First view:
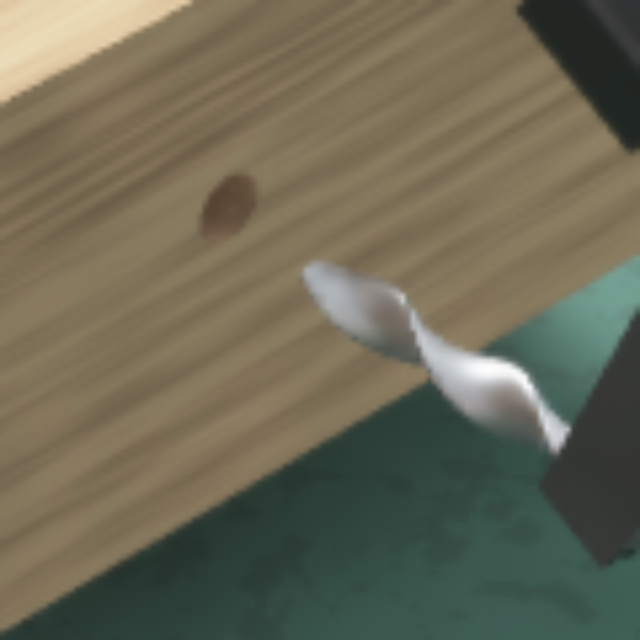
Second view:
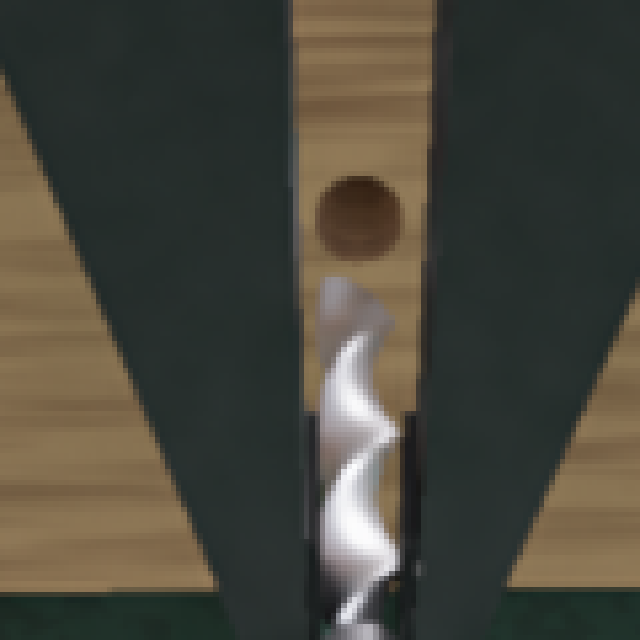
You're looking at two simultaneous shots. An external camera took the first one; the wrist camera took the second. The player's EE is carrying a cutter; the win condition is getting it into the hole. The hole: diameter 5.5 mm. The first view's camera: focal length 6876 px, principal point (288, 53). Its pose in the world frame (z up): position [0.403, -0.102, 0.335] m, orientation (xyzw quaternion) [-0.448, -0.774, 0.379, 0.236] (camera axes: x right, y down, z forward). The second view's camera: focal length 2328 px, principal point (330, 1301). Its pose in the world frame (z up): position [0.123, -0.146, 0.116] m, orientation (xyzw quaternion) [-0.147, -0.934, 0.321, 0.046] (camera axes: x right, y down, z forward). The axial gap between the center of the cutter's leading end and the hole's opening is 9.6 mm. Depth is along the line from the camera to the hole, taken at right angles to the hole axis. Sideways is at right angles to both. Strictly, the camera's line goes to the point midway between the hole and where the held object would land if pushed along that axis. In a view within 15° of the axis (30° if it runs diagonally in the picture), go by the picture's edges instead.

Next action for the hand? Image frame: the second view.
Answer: It's lined up and straight, so slide it straight in.
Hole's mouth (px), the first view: (228, 207)
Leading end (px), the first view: (321, 276)
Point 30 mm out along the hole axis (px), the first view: (538, 419)
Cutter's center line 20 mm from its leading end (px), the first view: (530, 418)
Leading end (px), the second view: (354, 302)
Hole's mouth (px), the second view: (358, 219)
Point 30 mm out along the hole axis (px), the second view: (364, 502)
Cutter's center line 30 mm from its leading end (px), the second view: (359, 611)
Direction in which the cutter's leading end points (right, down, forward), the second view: [0.00, -0.79, 0.61]
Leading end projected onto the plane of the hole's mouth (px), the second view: (352, 219)
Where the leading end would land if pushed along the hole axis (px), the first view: (225, 210)
